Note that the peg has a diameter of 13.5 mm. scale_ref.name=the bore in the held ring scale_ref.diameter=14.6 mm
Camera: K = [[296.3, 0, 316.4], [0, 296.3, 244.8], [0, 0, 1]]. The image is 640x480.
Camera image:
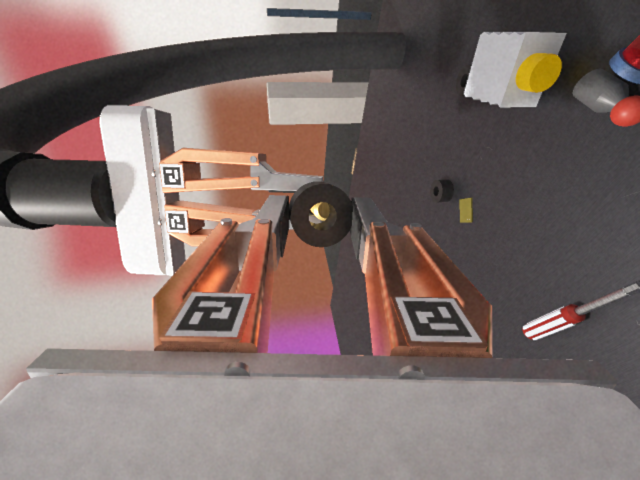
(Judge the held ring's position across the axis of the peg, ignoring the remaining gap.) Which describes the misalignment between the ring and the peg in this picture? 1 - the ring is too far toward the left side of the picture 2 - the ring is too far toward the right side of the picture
1

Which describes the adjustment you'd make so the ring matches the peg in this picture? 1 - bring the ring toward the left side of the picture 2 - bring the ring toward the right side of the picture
2

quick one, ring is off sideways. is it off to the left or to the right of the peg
to the left

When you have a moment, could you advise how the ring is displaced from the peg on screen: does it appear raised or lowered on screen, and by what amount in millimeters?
Raised, 1.0 mm

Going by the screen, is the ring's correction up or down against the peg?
The correction is down on the screen.

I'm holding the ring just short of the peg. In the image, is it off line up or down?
up
